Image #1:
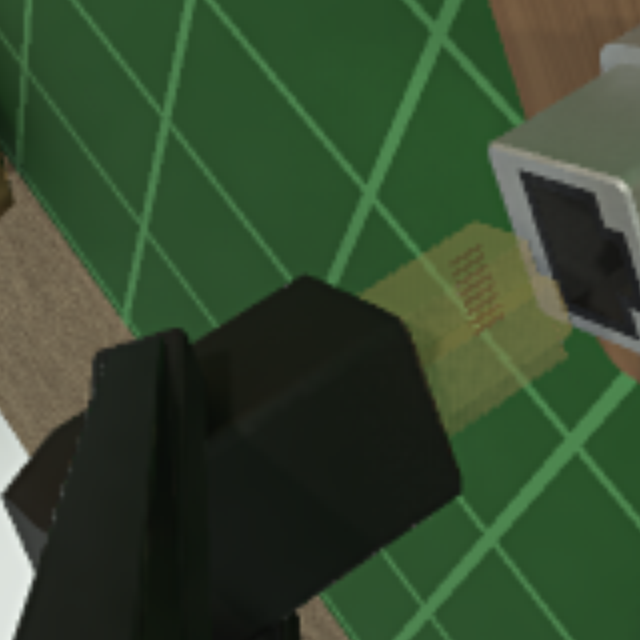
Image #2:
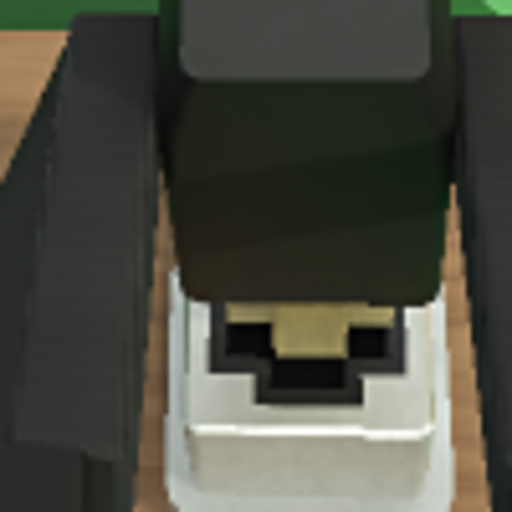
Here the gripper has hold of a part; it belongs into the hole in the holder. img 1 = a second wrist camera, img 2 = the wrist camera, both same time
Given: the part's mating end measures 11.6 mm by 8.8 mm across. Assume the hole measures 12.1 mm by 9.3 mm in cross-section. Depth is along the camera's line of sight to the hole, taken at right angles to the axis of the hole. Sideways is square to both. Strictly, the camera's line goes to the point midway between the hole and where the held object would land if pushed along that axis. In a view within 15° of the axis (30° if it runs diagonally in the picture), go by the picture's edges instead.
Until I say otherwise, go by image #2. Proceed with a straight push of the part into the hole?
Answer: Yes. It's lined up and straight, so slide it straight in.
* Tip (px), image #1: [522, 287]
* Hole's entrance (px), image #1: [578, 253]
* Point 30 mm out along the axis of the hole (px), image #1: [301, 435]
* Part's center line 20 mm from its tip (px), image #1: [336, 409]
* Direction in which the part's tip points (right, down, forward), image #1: [0.83, -0.44, 0.33]
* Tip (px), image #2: [309, 278]
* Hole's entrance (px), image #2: [306, 308]
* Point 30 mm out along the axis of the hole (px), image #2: [304, 145]
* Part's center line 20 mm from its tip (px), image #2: [307, 168]
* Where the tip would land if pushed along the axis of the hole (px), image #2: [310, 308]
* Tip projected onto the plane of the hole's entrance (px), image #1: [577, 250]
